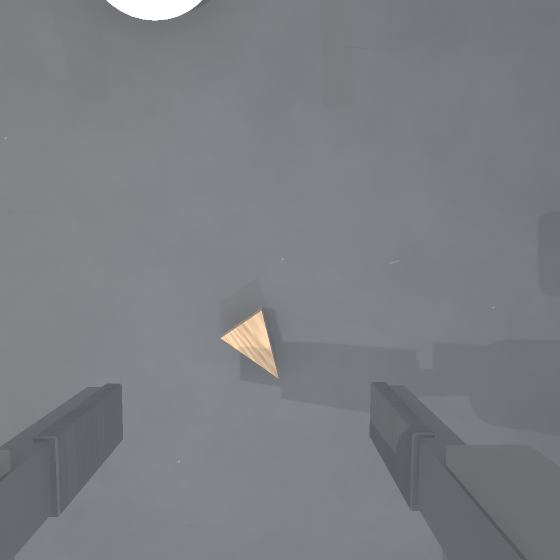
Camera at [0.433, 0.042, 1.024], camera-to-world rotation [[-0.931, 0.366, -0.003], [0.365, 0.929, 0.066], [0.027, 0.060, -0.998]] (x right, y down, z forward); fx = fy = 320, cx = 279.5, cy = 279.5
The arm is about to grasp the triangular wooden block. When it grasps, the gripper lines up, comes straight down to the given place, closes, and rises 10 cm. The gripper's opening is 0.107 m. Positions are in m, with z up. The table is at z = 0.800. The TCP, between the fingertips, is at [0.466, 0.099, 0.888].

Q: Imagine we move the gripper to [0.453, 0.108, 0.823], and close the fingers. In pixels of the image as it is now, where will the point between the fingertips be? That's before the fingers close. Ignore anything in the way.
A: [278, 368]

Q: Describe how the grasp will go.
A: A finger catches its edge, and pushes it aside.

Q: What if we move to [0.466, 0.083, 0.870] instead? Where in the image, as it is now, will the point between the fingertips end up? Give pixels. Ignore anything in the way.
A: [237, 363]

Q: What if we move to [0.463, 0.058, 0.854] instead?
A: [229, 309]

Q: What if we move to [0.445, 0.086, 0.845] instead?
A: [280, 341]
